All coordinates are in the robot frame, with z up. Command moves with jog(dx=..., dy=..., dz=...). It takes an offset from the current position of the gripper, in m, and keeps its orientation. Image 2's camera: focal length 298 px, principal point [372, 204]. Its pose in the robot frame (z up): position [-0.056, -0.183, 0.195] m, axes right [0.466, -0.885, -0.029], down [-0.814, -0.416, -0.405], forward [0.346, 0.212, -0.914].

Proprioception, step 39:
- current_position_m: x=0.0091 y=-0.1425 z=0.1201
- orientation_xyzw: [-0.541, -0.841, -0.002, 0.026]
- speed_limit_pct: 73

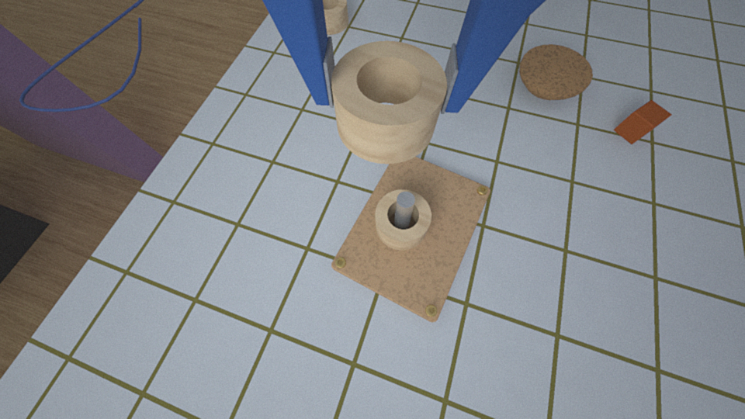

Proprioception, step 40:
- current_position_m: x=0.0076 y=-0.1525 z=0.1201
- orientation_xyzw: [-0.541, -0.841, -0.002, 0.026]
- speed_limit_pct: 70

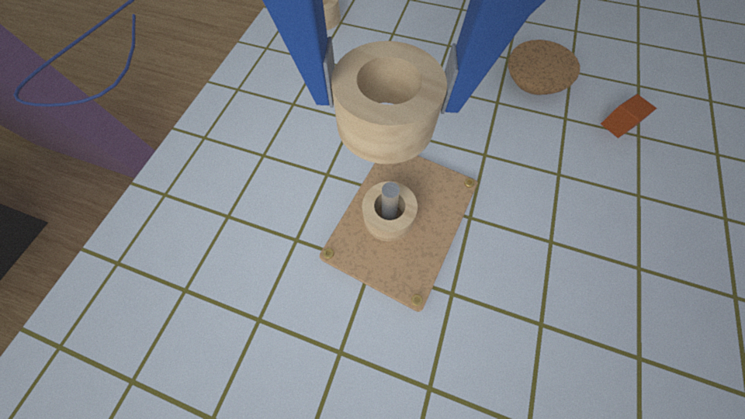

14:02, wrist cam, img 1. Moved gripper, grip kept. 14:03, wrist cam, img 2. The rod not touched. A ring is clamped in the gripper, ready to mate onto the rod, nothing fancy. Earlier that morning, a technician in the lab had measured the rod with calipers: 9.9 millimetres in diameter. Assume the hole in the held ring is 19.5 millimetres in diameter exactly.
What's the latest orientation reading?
[-0.541, -0.841, -0.002, 0.026]
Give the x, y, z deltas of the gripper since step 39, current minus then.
x=-0.0015 y=-0.0100 z=0.0000
